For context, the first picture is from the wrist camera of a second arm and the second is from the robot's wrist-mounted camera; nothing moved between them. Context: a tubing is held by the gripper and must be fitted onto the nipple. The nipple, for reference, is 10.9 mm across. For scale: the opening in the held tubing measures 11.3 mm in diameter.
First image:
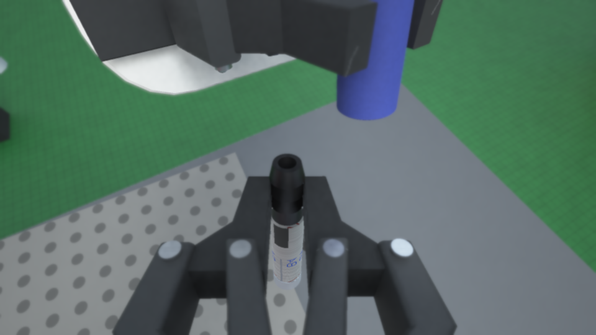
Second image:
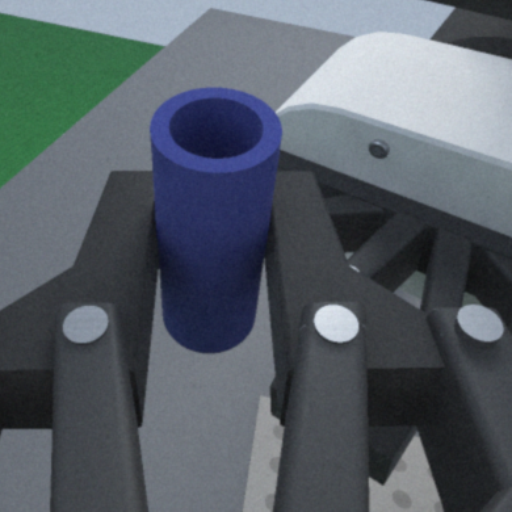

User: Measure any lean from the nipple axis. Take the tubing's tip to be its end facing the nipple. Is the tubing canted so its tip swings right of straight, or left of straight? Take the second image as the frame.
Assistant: Left
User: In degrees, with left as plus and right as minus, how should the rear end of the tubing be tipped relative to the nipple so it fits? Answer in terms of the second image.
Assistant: +5°
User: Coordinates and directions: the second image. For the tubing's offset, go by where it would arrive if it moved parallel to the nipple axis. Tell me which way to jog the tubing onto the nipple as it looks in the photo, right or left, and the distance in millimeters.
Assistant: Right, 22.2 millimeters
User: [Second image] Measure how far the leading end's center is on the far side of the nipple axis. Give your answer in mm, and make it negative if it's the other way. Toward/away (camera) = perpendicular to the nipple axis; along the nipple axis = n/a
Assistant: 4.2
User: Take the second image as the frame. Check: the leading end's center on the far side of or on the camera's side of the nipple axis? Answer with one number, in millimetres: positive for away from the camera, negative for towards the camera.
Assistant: 4.2
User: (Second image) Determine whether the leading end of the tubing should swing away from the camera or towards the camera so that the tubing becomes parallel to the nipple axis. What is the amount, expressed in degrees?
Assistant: 5 degrees towards
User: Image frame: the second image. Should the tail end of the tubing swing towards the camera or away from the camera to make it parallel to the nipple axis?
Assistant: away
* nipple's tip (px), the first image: (287,162)
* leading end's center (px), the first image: (365,106)
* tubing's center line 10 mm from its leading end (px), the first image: (368,69)
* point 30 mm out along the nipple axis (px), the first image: (287,54)
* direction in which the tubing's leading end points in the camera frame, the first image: [0.10, 0.76, 0.64]
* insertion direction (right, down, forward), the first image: [-0.02, 0.74, 0.67]
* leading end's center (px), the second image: (209,311)
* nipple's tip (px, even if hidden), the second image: (336,390)
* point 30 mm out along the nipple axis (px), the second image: (355,275)
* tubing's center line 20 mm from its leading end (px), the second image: (212,235)
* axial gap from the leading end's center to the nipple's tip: 14.1 mm
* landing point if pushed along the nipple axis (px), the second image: (212,359)
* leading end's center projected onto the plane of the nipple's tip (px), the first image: (356,147)
